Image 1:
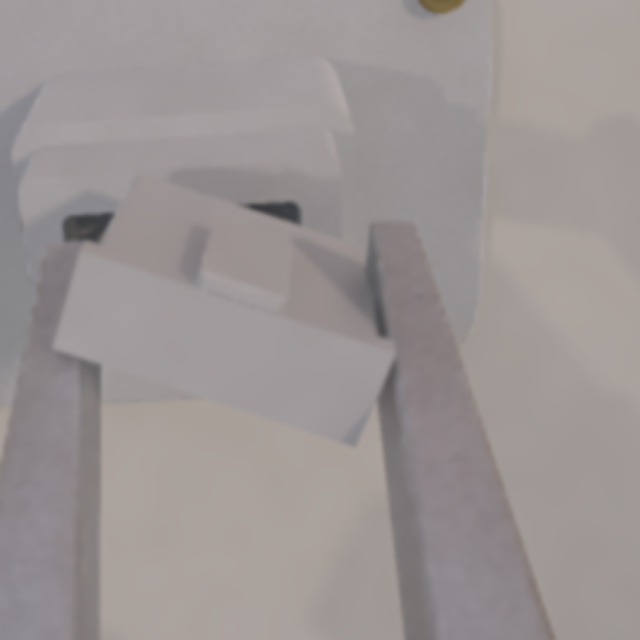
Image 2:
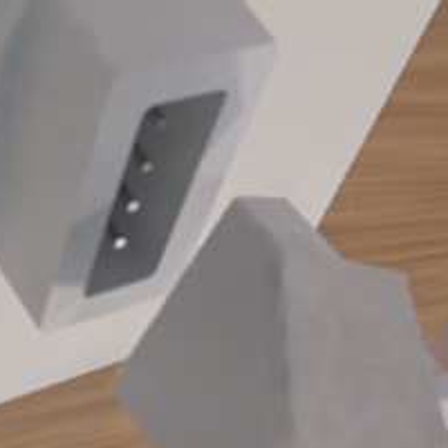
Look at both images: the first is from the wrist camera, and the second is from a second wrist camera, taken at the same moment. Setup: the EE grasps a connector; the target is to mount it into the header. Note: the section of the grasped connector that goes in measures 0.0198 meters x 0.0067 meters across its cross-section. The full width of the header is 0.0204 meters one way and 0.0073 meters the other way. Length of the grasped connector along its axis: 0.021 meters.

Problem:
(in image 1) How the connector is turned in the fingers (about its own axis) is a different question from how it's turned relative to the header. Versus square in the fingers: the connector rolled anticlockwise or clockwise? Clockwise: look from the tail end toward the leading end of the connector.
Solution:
Clockwise
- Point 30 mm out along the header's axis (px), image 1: [168, 416]
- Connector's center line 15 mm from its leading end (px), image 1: [228, 315]

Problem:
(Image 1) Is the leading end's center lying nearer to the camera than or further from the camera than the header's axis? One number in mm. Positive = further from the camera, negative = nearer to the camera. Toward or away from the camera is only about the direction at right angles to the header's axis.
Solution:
-2
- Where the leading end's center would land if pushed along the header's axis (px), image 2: [154, 240]
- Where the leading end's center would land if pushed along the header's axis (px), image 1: [240, 223]
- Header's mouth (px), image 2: [150, 201]

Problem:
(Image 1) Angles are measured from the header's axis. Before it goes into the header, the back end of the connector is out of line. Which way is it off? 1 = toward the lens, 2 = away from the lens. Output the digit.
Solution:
1

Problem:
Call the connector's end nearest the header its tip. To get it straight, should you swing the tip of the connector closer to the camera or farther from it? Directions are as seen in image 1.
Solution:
closer

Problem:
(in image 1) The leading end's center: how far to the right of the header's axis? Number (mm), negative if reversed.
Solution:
5
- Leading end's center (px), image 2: [192, 294]
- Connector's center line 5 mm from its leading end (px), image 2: [231, 339]

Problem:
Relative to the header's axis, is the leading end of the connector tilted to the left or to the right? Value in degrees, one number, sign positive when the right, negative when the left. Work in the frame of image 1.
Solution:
4

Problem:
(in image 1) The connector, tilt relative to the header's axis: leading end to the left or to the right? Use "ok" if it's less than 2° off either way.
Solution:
Right

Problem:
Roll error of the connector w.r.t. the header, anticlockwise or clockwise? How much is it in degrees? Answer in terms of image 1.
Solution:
21° clockwise

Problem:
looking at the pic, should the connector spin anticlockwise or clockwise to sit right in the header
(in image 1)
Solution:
anticlockwise
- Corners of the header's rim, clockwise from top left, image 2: [144, 106], [230, 87], [154, 277], [80, 300]
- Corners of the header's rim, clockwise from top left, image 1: [60, 215], [301, 200], [303, 281], [70, 294]
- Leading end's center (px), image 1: [240, 247]
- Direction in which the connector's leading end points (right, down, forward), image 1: [0.12, -0.44, 0.89]
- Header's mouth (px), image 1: [182, 248]
